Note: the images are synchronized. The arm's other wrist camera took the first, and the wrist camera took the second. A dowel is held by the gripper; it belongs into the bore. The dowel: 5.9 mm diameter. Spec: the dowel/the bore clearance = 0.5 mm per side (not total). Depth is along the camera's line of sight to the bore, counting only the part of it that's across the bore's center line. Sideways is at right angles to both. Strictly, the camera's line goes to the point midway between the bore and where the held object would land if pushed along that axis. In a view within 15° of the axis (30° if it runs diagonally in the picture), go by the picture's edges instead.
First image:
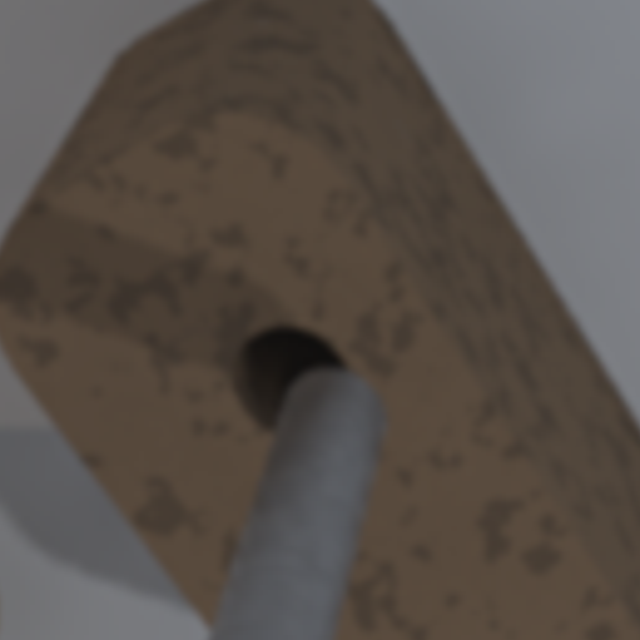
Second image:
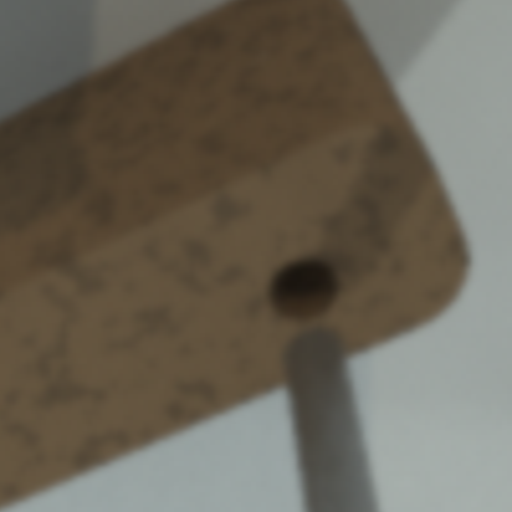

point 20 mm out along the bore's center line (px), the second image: (340, 404)
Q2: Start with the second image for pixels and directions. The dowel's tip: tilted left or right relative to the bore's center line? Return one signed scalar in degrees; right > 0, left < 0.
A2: +3.6
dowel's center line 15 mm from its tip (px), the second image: (328, 436)
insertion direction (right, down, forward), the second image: [0.00, -0.59, 0.81]
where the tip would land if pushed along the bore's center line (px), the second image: (302, 318)
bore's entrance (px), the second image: (303, 290)
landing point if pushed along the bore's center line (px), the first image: (345, 376)
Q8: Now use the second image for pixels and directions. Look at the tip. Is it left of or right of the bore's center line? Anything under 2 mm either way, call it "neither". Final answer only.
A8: neither
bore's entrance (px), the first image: (291, 382)
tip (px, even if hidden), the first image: (337, 411)
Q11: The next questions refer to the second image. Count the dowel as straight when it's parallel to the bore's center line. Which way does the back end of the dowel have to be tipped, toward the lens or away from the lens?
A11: Away from the lens
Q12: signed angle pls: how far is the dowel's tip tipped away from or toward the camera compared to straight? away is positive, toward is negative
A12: +4.5°
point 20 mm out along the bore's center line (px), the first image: (258, 501)
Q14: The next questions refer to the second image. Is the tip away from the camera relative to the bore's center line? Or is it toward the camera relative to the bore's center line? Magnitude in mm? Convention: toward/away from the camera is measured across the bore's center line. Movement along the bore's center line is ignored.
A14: 3.1 mm away
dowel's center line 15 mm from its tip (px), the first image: (304, 527)
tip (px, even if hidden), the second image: (313, 352)
